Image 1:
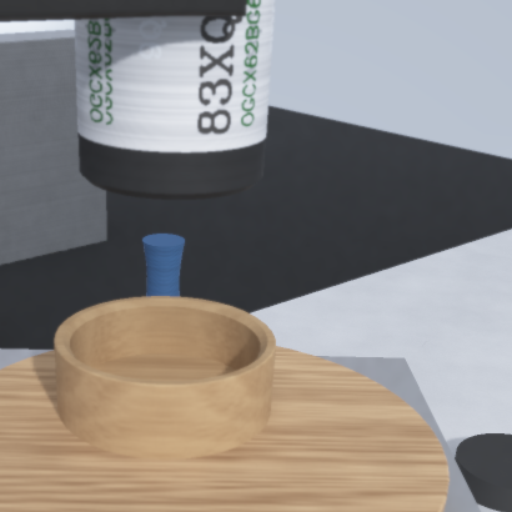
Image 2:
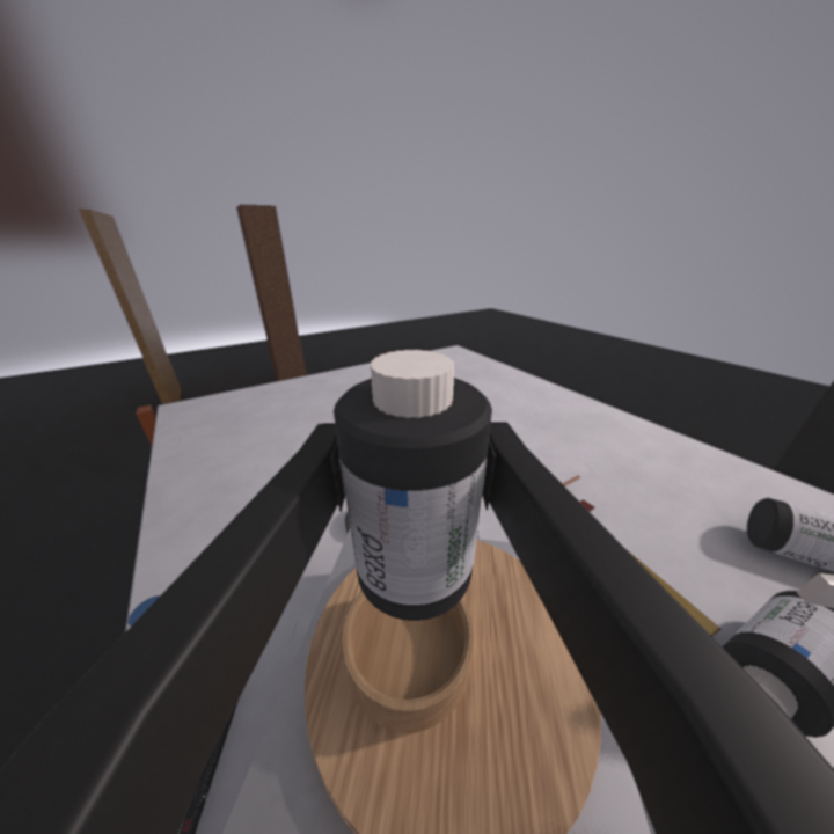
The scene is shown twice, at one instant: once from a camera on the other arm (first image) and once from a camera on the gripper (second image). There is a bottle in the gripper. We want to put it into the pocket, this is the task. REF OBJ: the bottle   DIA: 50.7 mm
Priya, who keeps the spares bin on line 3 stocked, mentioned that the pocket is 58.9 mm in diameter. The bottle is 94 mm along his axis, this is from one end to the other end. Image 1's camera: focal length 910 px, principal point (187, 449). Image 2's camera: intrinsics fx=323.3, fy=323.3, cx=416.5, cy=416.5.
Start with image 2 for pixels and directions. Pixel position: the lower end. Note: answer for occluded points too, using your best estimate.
(414, 564)
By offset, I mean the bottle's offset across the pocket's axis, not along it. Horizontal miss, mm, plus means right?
3.5 mm
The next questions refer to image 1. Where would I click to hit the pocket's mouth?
(165, 335)
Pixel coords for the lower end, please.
(171, 177)
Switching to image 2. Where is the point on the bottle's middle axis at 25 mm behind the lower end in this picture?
(414, 524)
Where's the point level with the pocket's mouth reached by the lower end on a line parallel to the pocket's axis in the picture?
(415, 626)
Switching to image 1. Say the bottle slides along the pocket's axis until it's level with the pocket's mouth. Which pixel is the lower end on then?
(168, 340)
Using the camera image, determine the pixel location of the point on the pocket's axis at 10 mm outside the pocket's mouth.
(166, 305)
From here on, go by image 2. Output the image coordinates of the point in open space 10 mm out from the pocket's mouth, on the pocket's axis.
(408, 615)
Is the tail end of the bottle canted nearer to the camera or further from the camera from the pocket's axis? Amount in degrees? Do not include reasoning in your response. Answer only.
0 degrees
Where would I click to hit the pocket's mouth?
(408, 627)
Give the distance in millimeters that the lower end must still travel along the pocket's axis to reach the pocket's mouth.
49.1 mm
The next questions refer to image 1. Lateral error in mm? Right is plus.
1.0 mm
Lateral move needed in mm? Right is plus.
-1.0 mm
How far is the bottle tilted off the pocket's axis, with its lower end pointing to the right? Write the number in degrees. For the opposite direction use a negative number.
0
